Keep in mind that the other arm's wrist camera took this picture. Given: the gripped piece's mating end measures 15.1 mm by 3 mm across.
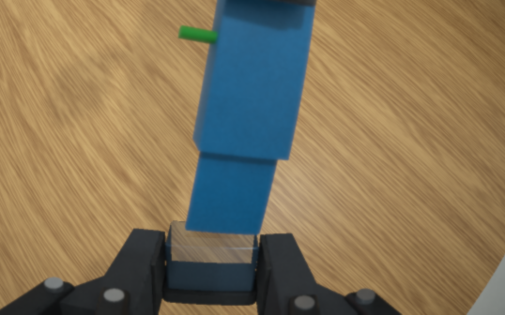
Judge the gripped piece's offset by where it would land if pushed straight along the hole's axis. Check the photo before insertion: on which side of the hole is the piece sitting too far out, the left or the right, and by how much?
The right, 2.0 mm
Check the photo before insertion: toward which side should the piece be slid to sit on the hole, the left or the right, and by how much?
The left, 2.0 mm
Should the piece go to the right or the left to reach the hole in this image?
The left
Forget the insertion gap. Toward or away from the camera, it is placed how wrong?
Too much toward the camera
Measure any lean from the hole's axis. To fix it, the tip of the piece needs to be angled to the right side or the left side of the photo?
It needs to be angled to the right side.
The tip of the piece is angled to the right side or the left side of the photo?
It is angled to the left side.
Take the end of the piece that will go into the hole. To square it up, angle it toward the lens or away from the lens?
Away from the lens
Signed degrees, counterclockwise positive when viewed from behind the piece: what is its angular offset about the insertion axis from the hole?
+10.1
